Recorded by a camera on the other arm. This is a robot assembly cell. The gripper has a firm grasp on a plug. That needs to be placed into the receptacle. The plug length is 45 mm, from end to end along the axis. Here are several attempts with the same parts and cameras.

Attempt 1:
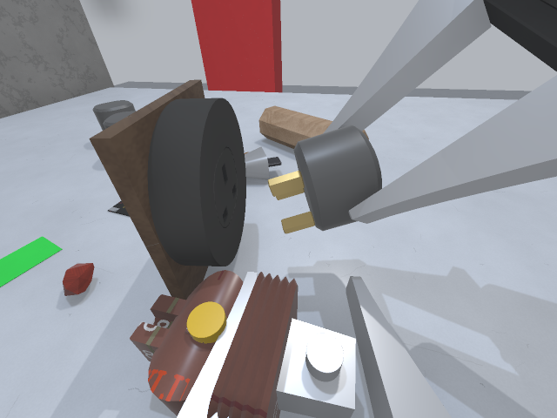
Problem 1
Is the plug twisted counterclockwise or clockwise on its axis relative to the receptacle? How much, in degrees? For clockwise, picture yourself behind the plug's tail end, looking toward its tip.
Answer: counterclockwise, 15°

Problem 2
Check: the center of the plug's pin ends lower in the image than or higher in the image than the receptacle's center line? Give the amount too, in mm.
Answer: lower, 5.5 mm

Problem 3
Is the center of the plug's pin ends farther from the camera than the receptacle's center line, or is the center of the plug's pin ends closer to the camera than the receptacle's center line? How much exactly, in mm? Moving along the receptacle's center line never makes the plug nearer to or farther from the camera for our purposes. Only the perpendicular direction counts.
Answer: closer, 4.8 mm
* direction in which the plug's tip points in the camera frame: [-0.96, 0.28, 0.08]

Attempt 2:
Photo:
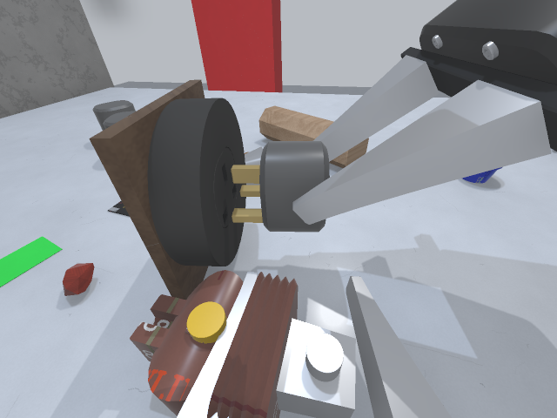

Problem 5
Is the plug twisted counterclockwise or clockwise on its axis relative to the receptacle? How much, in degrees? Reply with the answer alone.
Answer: 0°

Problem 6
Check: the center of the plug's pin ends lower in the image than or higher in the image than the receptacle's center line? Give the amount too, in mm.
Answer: 0.0 mm

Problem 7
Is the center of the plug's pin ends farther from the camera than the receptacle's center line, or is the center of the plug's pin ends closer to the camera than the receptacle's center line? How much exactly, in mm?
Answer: 0.0 mm
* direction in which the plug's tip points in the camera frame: [-1.00, -0.01, 0.07]

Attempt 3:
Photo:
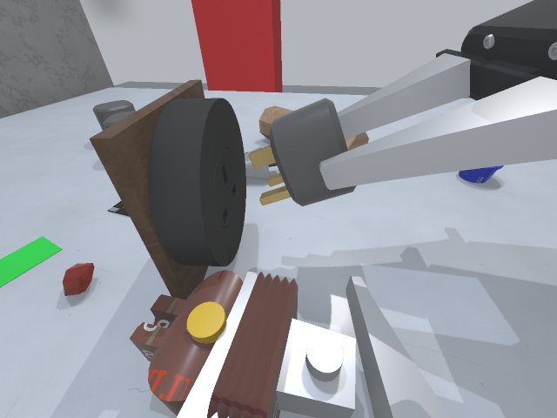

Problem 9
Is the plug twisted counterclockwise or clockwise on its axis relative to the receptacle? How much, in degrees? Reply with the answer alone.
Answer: clockwise, 9°

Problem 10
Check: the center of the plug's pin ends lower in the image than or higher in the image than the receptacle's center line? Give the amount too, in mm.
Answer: higher, 6.6 mm

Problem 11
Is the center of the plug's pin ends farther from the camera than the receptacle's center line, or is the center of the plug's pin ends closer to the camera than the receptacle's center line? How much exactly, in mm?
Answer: farther, 3.4 mm
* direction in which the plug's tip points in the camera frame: [-0.92, 0.27, 0.30]

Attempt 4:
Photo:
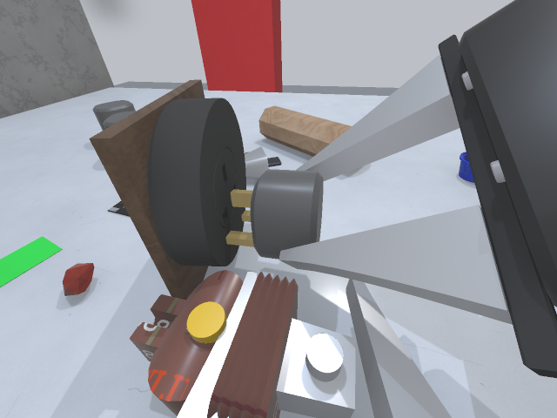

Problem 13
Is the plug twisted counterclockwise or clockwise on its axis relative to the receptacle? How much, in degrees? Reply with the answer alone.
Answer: clockwise, 9°

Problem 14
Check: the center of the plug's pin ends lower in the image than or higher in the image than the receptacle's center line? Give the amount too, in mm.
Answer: lower, 12.1 mm

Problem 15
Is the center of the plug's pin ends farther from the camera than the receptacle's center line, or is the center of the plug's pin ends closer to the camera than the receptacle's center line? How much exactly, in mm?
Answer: farther, 4.5 mm
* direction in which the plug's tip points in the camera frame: [-0.97, -0.08, 0.22]

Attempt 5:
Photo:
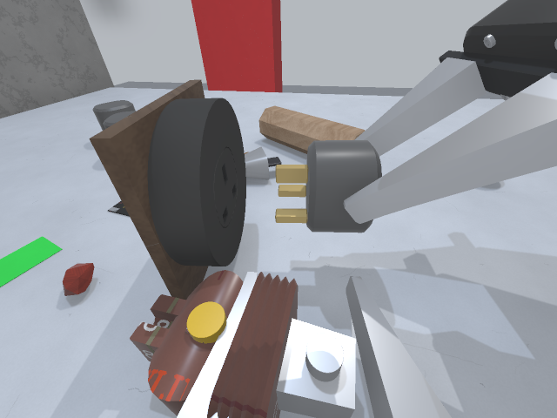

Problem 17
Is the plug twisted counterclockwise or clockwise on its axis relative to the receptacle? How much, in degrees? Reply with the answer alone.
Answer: 0°

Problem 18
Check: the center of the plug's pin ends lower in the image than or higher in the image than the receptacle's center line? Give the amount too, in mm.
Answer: higher, 0.2 mm

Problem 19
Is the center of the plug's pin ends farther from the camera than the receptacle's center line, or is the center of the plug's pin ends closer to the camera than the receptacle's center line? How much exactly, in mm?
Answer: closer, 0.1 mm
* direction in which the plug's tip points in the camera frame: [-1.00, -0.01, 0.07]

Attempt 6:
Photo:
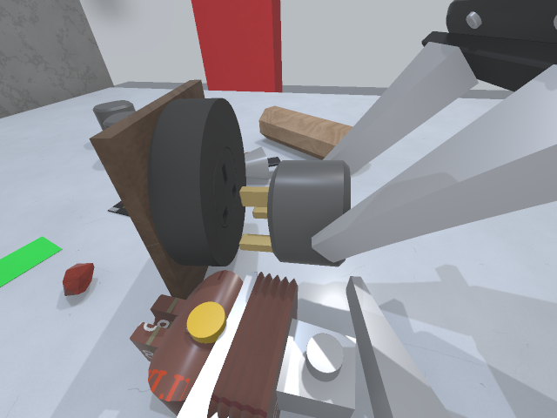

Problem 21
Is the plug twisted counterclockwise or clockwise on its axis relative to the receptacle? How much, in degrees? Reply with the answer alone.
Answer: 0°

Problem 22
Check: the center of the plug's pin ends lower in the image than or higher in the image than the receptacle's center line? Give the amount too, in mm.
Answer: lower, 10.9 mm

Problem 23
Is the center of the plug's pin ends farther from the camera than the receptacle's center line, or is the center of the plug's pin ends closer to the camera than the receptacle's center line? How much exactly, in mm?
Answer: closer, 12.6 mm
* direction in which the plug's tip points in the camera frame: [-0.98, -0.04, 0.20]

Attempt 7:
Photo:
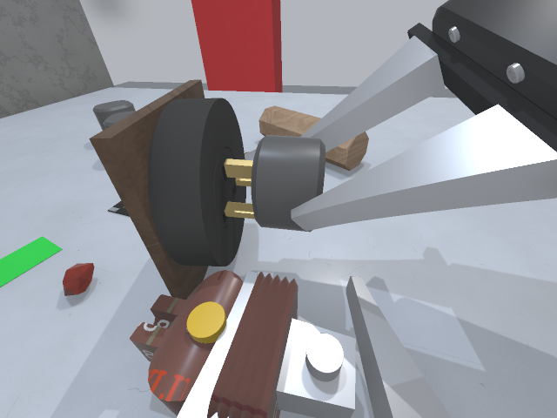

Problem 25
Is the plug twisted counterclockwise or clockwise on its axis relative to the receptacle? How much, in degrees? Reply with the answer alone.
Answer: counterclockwise, 12°

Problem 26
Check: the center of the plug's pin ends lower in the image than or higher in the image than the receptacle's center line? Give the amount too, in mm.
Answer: higher, 3.8 mm

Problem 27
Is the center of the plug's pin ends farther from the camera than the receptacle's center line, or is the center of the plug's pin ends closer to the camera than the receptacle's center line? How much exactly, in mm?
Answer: closer, 3.1 mm
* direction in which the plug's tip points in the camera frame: [-0.99, -0.09, 0.09]

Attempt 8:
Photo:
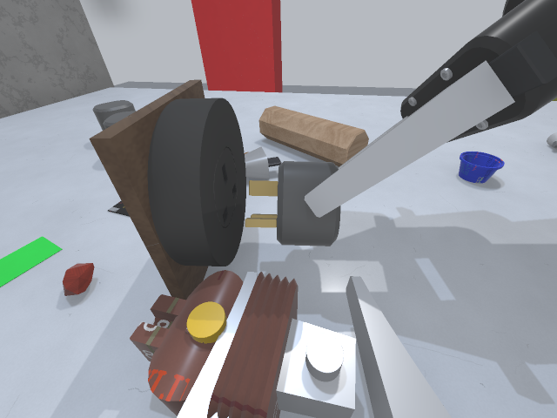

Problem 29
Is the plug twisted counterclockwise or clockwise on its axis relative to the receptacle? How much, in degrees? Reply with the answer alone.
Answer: clockwise, 34°

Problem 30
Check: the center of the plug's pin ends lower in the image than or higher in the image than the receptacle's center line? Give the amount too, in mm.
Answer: lower, 7.7 mm

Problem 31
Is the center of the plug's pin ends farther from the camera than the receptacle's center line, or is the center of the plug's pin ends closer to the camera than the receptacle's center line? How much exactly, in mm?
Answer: farther, 6.4 mm
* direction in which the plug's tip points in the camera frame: [-1.00, -0.03, 0.02]
